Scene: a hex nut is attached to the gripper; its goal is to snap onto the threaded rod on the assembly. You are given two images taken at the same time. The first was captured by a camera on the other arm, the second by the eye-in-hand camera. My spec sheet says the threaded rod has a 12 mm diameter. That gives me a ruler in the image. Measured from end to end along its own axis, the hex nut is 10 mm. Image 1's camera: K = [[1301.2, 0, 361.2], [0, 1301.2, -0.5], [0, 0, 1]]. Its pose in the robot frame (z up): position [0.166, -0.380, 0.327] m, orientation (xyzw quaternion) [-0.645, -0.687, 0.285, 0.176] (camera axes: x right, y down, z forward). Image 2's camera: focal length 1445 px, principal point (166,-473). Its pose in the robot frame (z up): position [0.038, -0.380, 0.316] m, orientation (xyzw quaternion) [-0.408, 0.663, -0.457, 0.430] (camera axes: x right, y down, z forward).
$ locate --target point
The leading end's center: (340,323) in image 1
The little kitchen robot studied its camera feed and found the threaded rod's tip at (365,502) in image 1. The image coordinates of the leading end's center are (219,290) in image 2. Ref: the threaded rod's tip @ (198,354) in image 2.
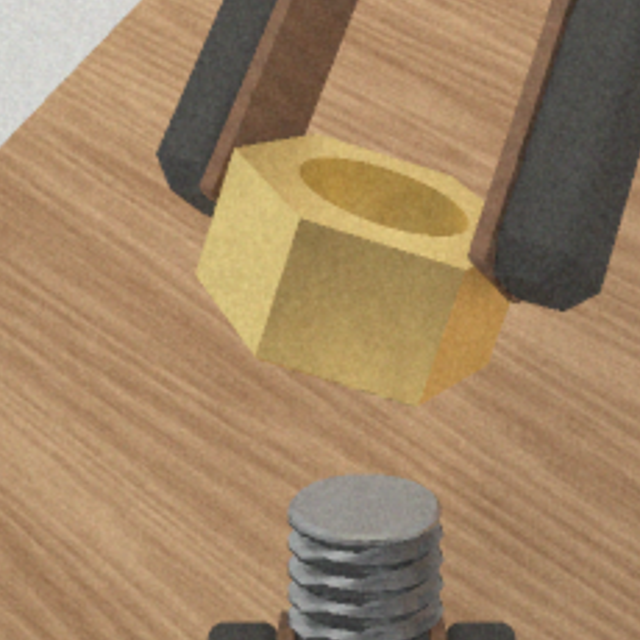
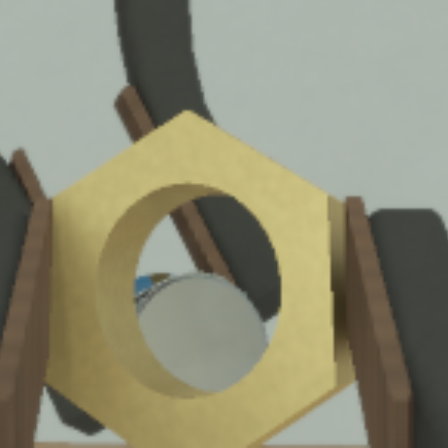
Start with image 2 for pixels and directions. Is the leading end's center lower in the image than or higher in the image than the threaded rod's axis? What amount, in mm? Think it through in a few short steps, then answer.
Leading end at (219,290), threaded rod at (198,354)
Gap along the axis ≈ 14.6 mm
Pushed straight on, it lands at (195,298)
Its miss has a component of 55.5 px up in the image
Scale that way ≈ 14.15 px/mm
Offset = 55.5 / 14.15 = 3.9 mm
Final answer: 3.9 mm higher
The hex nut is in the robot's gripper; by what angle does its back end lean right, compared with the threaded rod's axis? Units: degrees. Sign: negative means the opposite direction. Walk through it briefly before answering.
Leading end at (219,290)
10 mm back along its center line: (187,287)
If it were straight, that would be at (239,283)
The difference has a component of 50.3 px left
At about 14.94 px/mm, that's 50.3 / 14.94 = 3.4 mm
Its back end leans asin(3.4 / 10) = 20° that way, so its leading end points right
Final answer: -20
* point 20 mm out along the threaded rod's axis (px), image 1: (365,238)
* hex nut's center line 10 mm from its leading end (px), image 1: (383,197)
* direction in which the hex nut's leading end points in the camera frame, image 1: [-0.30, 0.94, 0.18]
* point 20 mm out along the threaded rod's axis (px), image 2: (233,351)
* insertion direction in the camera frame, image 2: [-0.10, 0.50, 0.86]
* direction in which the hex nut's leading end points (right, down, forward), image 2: [0.24, 0.47, 0.85]
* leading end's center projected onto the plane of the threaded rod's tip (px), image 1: (340,522)
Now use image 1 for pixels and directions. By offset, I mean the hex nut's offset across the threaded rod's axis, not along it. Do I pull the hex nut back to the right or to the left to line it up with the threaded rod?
right
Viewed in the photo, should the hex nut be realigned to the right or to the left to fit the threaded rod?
Right
